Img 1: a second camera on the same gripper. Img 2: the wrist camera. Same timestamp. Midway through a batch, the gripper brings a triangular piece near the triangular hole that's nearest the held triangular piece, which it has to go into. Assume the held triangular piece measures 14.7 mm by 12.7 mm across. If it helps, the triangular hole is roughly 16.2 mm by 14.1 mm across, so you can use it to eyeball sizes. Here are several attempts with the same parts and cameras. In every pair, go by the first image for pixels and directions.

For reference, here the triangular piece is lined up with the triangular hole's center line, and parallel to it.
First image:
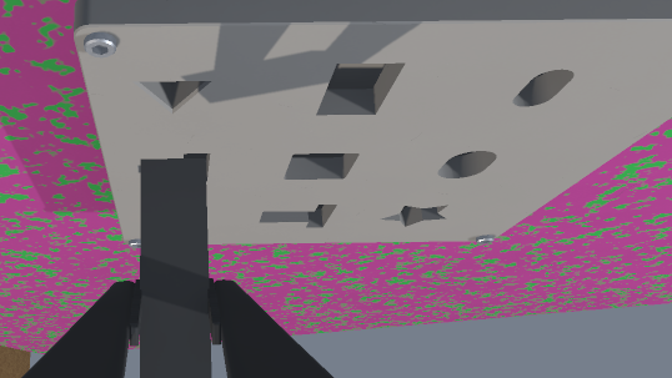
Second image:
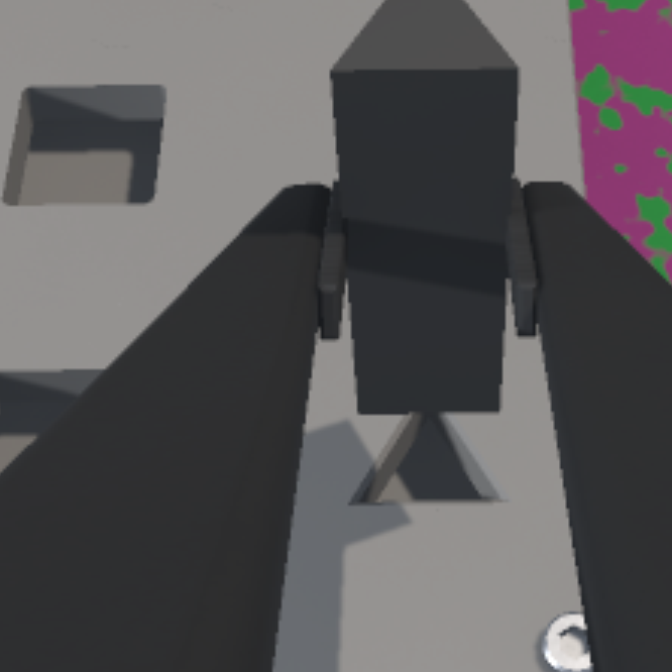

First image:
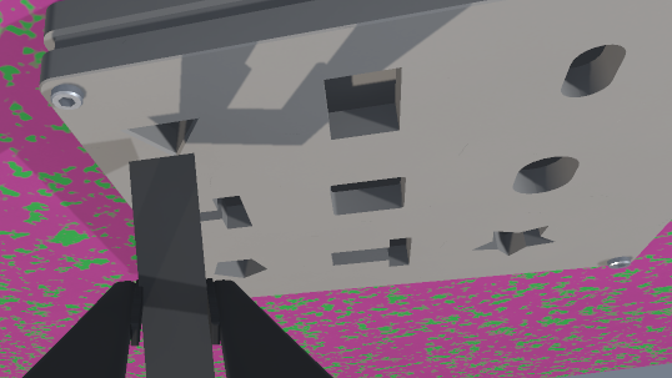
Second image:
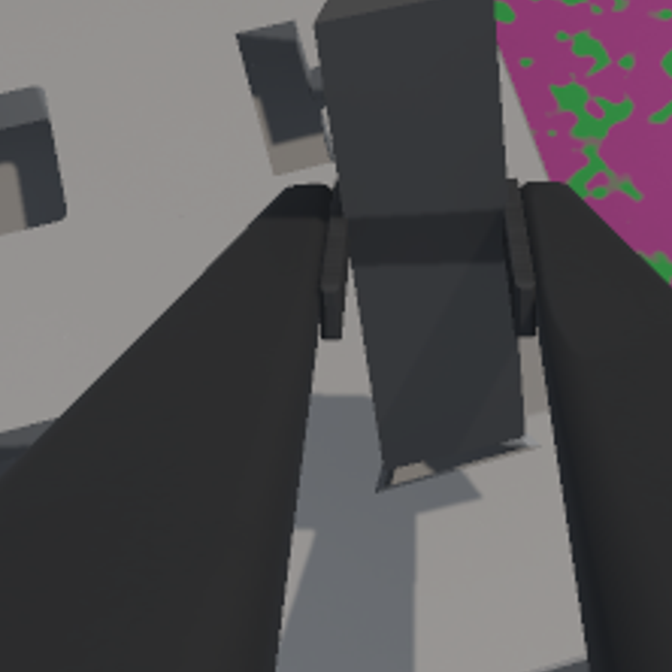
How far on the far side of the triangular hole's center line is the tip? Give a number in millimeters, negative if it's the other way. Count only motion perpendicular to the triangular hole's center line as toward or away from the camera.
-3.1

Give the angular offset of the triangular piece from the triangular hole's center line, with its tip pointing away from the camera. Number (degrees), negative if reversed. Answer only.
-17.4

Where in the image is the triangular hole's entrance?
(165, 136)

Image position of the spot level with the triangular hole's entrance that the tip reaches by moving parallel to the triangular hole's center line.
(165, 129)

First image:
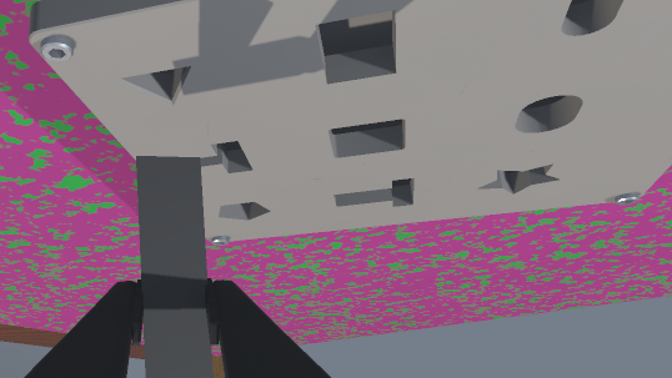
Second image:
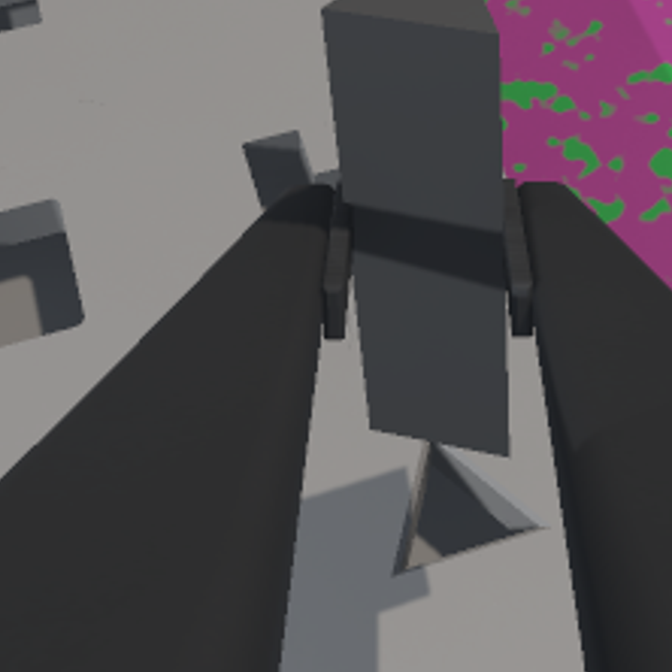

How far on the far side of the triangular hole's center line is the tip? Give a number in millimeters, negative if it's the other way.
+2.2

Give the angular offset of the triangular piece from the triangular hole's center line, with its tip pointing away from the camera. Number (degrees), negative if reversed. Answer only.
-8.7

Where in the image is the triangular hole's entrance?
(159, 84)

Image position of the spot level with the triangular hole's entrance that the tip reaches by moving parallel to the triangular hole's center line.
(163, 89)
